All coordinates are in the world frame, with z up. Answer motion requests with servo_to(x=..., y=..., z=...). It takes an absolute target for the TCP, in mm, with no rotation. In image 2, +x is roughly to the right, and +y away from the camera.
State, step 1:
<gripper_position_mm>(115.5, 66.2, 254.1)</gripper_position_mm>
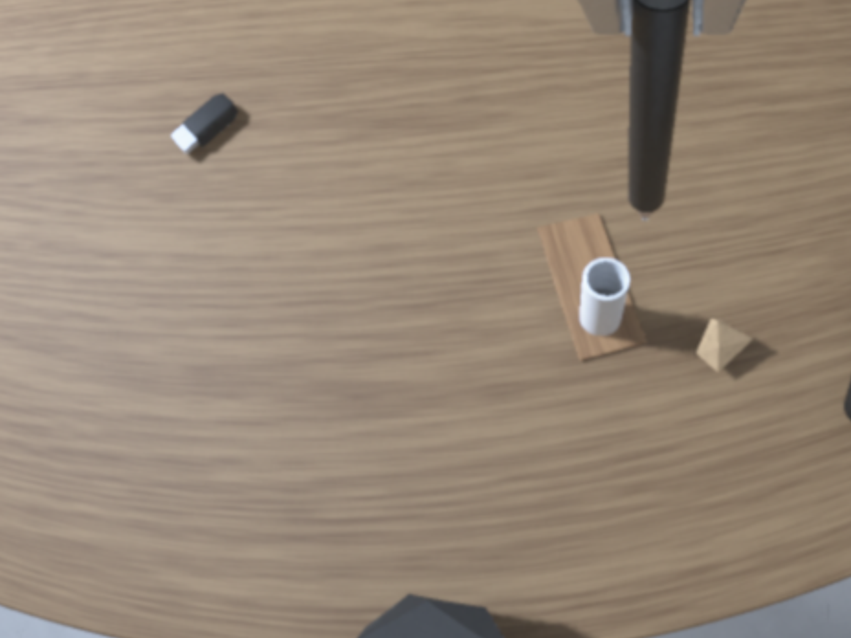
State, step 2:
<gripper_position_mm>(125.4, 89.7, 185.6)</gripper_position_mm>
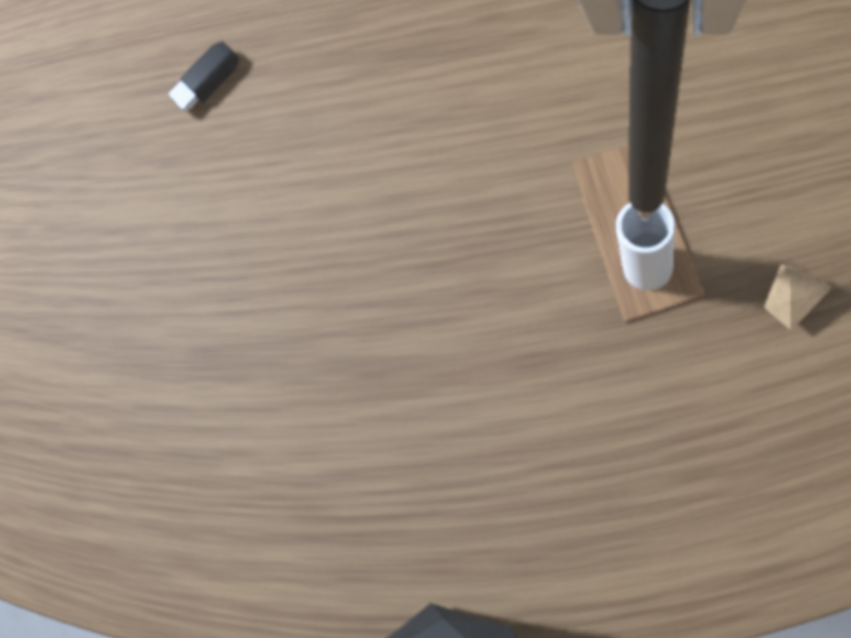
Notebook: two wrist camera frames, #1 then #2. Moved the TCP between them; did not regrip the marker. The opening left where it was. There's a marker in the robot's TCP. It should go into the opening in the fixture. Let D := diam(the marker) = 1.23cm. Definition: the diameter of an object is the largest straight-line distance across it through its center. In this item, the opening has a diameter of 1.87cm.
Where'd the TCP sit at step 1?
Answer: (115.5, 66.2, 254.1)
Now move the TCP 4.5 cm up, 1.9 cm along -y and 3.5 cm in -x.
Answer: servo_to(x=90.4, y=70.7, z=230.6)
